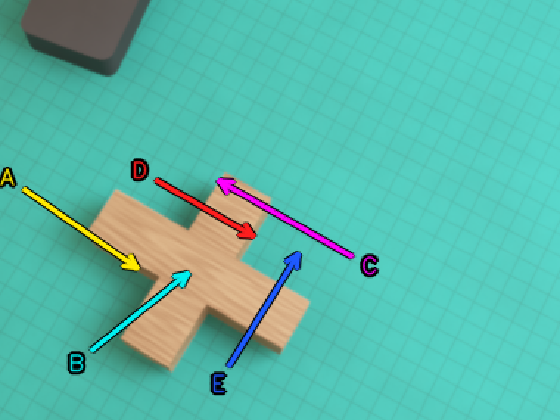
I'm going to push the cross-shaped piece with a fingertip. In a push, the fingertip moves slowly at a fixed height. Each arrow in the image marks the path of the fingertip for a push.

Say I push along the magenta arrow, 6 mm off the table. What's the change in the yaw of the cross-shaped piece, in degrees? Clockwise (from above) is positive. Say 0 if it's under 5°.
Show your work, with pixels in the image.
The push goes from [351, 256] to [219, 181].
In the image, it goes mostly left.
The center of mass is at [198, 272].
The push's line passes above the center of mass.
Pushing left, above the center of mass, turns it counterclockwise.
Answer: -36
